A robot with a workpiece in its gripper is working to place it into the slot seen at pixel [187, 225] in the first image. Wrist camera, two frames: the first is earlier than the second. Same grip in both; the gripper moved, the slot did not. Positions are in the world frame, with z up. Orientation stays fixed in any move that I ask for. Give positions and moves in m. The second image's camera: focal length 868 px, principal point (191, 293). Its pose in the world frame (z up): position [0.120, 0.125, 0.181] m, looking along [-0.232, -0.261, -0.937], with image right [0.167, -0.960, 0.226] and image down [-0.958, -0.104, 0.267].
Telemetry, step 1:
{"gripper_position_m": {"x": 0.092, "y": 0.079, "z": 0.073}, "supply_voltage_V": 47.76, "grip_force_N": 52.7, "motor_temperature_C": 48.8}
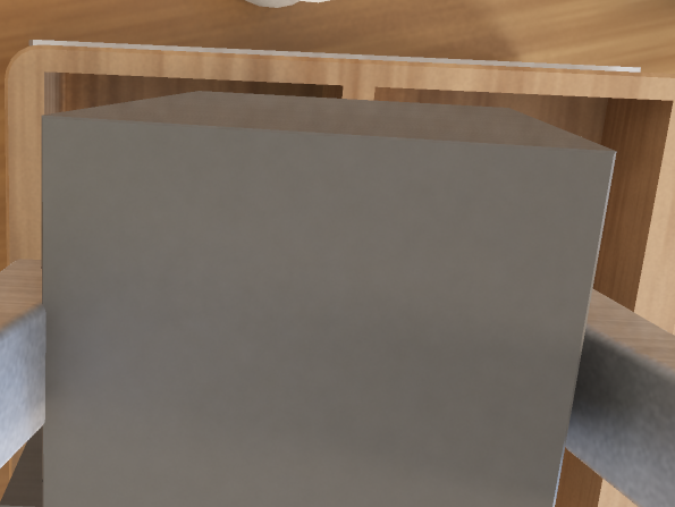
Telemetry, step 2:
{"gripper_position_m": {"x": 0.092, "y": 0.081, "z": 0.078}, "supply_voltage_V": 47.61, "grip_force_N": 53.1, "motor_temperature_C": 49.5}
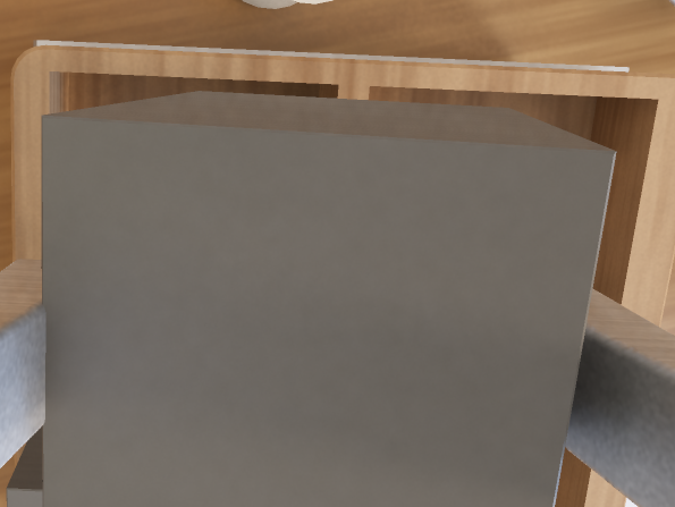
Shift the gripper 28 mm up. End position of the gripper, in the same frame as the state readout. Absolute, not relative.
{"x": 0.092, "y": 0.081, "z": 0.106}
